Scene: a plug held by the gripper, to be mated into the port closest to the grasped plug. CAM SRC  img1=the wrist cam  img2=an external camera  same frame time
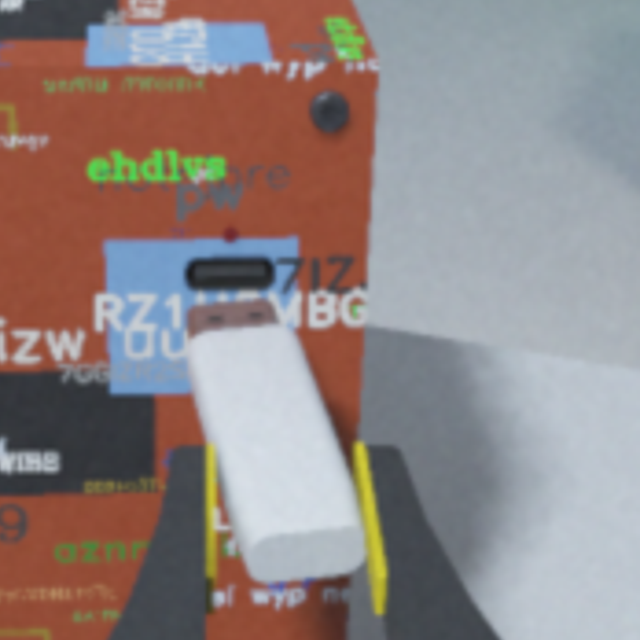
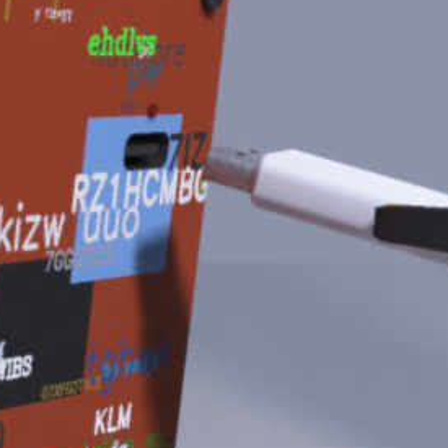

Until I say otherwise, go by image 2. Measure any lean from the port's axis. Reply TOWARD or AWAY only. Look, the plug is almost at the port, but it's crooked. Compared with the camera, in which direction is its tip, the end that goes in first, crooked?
TOWARD

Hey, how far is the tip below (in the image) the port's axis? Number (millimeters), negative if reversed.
-0.2

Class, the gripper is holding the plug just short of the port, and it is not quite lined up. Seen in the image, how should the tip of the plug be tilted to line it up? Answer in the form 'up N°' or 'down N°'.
down 7°

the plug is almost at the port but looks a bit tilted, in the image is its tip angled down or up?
its tip is angled up.
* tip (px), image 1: [229, 314]
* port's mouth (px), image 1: [230, 274]
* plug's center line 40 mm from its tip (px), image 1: [308, 554]
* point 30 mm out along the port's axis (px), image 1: [247, 399]
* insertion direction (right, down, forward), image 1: [-0.05, -0.51, 0.86]
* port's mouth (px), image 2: [146, 151]
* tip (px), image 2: [218, 161]
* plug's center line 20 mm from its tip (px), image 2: [366, 205]
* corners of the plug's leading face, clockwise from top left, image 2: [207, 147], [238, 143], [230, 174], [198, 180]
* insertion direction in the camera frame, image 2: [-0.78, -0.21, 0.59]
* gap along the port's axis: 11.1 mm
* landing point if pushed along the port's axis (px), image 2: [143, 149]
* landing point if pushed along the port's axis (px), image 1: [223, 272]
